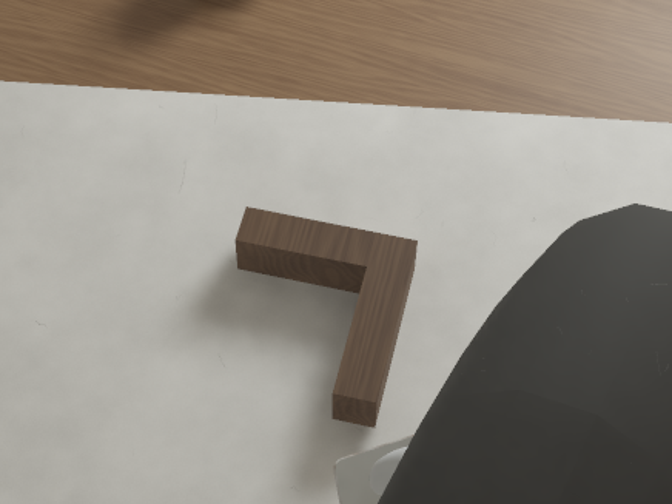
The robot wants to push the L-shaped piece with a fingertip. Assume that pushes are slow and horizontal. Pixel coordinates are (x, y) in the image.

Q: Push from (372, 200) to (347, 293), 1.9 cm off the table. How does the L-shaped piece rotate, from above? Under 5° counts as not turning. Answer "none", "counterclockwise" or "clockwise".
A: none

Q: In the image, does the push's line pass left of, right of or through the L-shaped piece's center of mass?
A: Through it

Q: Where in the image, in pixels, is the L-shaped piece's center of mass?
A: (346, 295)

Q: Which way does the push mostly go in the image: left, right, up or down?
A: down
